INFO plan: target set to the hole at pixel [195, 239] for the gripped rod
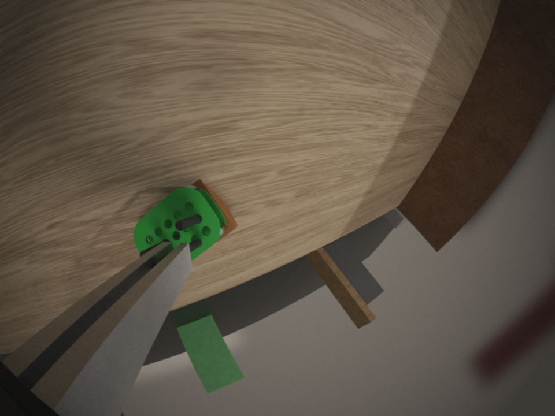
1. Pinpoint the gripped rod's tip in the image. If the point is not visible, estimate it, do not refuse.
(198, 242)
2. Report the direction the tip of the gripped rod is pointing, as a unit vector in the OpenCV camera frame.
[0.00, -0.05, 1.00]
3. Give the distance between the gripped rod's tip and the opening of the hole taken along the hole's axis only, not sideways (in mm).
7
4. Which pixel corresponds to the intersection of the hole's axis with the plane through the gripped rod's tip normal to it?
(192, 241)
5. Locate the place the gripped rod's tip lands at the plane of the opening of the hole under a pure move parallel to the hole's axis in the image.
(200, 240)
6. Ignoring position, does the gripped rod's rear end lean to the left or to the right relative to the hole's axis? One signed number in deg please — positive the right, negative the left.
-4.0
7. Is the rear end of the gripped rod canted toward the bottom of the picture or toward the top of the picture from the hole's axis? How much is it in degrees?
0.5° up
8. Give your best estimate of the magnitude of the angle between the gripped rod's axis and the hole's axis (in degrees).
4.0
